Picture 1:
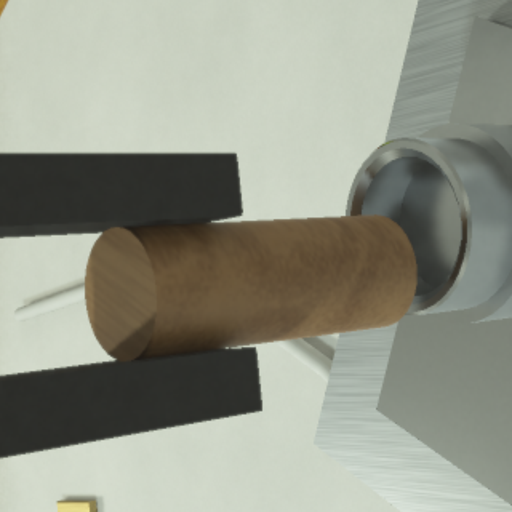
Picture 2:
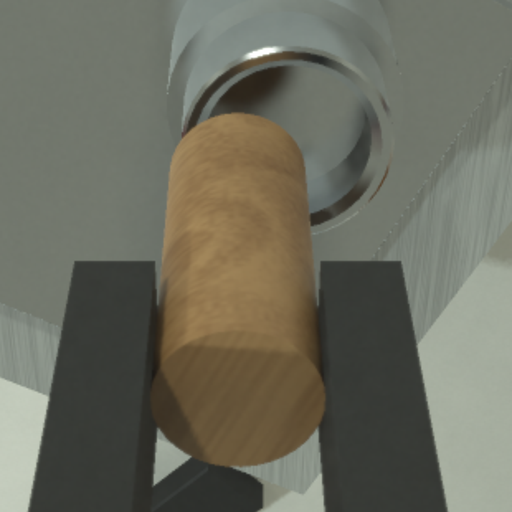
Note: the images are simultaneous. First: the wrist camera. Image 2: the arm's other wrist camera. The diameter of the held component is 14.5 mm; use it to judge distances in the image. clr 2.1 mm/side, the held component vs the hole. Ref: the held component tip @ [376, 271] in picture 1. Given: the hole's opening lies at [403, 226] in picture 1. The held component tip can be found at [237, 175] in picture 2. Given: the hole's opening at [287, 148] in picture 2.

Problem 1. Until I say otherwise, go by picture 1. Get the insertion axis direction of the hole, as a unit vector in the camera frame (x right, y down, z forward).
[0.74, -0.04, 0.67]

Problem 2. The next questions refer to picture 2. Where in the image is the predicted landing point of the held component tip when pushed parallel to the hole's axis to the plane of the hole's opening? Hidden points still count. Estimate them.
[237, 149]

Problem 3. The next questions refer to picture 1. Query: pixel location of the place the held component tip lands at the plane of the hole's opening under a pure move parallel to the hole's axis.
[408, 268]

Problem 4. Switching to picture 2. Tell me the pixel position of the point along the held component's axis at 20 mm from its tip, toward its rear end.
[237, 279]

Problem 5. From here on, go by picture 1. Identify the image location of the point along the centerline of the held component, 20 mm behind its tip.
[253, 282]

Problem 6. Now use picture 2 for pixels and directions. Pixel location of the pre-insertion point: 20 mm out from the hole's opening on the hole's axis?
[294, 246]

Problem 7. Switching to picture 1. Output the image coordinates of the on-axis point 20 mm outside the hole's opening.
[286, 233]
